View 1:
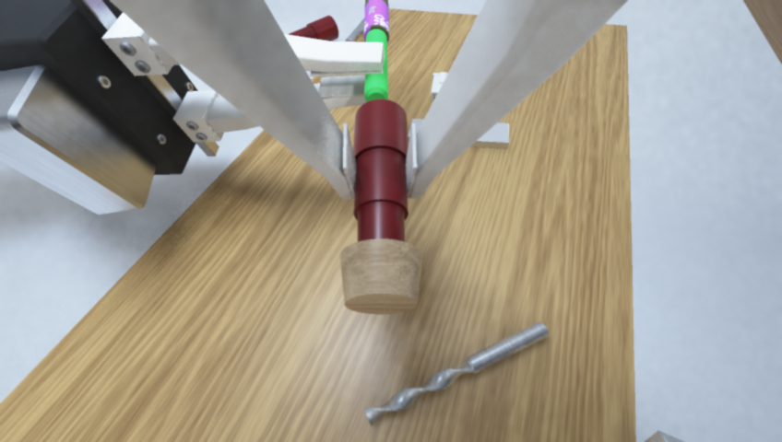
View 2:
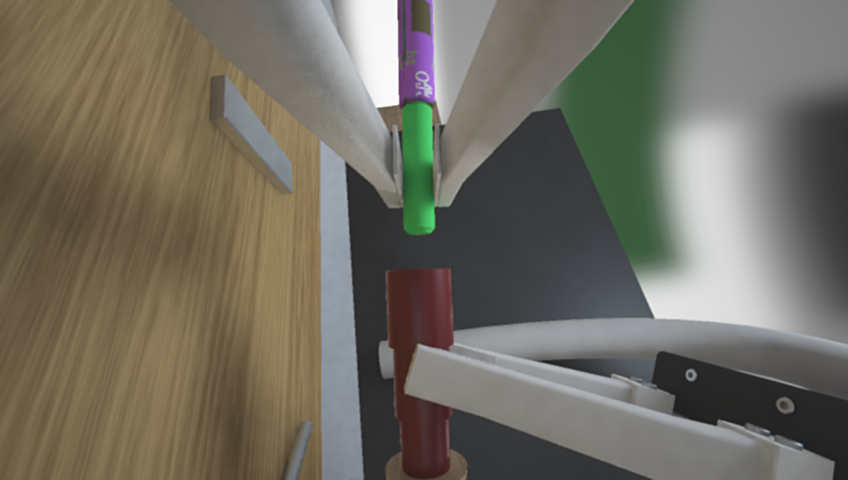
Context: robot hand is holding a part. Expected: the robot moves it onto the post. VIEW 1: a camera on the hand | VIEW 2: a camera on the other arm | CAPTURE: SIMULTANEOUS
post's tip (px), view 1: [376, 99]
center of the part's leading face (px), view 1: [381, 120]
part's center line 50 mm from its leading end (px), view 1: [381, 223]
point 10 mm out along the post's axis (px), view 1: [376, 115]
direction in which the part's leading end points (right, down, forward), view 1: [-0.02, -0.86, 0.51]
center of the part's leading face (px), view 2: [418, 269]
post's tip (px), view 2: [419, 233]
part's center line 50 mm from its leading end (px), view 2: [424, 424]
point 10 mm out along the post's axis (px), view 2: [419, 263]
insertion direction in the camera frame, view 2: [-0.02, -0.99, 0.10]
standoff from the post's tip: 12 mm
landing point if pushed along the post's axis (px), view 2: [417, 234]
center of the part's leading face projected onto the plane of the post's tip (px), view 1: [380, 100]

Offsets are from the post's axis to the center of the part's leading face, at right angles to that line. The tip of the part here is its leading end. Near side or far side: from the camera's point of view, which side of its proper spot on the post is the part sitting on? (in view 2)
Far side

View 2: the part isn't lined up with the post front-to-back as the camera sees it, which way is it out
back, away from the camera

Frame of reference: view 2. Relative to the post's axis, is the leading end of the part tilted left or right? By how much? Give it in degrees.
left, 1°

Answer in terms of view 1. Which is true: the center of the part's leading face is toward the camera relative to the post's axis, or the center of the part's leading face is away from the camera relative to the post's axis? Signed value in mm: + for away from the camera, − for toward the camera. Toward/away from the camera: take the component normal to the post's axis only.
0
